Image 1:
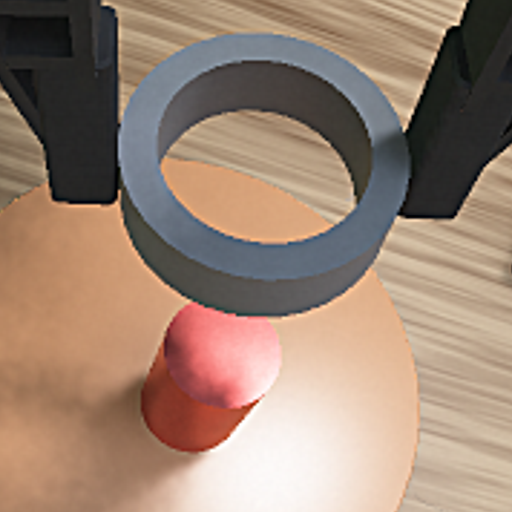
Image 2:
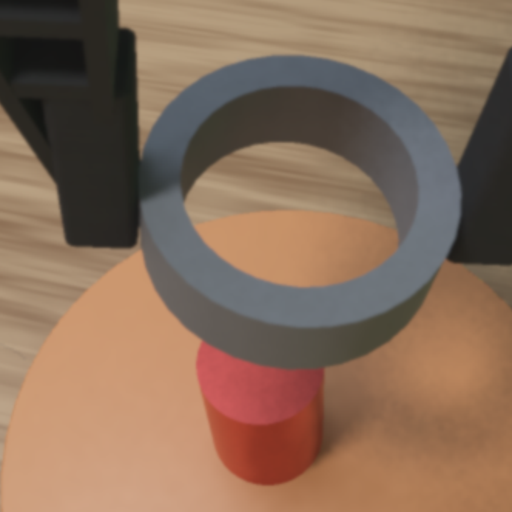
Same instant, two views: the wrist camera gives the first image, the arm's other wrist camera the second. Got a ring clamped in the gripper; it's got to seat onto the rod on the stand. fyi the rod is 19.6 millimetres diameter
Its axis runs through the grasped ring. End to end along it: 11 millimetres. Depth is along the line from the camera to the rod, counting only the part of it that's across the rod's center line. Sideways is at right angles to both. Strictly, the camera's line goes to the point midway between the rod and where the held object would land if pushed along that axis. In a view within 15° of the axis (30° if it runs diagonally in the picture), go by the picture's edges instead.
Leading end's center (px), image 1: x=256, y=193
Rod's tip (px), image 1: x=222, y=350
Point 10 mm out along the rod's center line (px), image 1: x=236, y=328
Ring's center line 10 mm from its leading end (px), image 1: x=265, y=148
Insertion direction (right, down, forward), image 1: [-0.15, 0.48, 0.86]
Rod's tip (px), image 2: x=259, y=363
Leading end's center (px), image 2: x=288, y=232
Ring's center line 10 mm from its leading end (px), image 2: x=298, y=183
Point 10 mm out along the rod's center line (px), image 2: x=256, y=334
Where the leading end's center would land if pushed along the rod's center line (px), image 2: x=294, y=386
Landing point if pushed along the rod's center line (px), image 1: x=191, y=326

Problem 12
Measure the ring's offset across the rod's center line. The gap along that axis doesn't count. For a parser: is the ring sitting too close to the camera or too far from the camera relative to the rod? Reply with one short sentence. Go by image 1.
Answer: It is too far from the camera.

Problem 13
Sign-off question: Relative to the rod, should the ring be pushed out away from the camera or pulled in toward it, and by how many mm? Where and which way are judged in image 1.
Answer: In toward the camera, 1.2 mm

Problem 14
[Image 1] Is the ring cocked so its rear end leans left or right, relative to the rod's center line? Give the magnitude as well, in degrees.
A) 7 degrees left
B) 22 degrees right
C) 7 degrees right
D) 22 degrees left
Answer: A

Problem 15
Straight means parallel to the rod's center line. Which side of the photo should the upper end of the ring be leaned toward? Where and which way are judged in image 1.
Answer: The right.

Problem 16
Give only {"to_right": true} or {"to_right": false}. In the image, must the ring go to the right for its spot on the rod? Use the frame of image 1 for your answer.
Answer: {"to_right": true}
